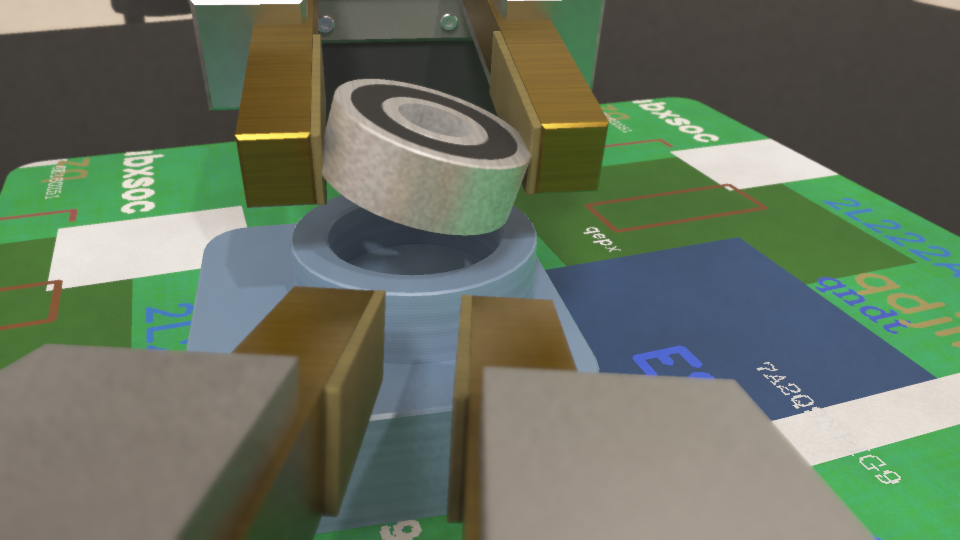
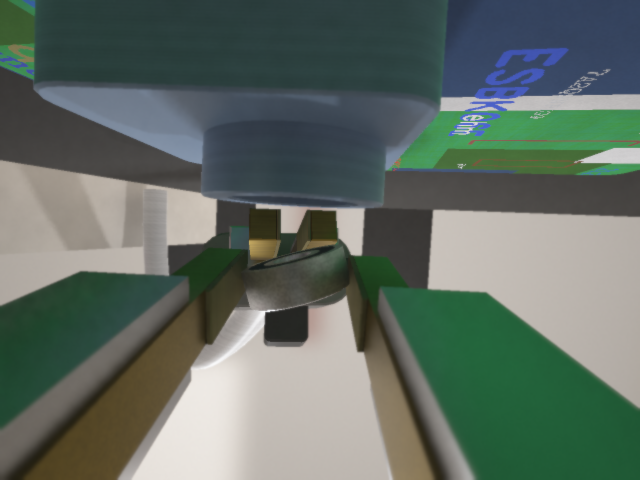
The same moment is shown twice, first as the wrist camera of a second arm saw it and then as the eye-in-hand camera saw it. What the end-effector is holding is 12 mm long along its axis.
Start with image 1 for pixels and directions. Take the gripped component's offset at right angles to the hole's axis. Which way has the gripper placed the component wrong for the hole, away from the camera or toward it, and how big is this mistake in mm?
Toward the camera, 15.4 mm.
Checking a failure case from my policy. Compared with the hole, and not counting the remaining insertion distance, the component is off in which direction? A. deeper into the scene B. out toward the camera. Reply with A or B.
B
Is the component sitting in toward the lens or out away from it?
in
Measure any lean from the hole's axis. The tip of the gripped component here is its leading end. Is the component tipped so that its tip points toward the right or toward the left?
Its tip points toward the left.
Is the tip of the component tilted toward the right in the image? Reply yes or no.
no
